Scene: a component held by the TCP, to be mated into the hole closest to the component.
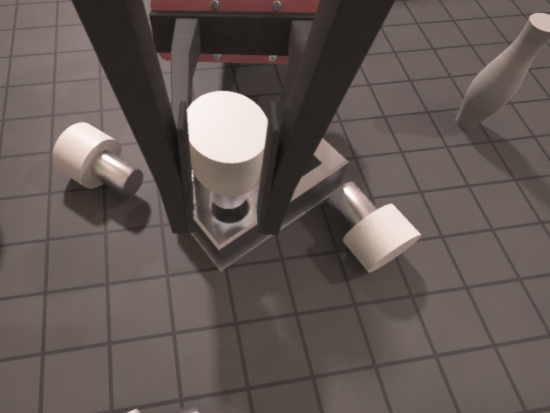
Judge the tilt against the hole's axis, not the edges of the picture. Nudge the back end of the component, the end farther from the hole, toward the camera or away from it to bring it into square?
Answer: Away from it

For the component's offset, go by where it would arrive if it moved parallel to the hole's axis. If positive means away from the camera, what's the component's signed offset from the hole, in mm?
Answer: -3.0 mm

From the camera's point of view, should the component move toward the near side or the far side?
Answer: Toward the far side.
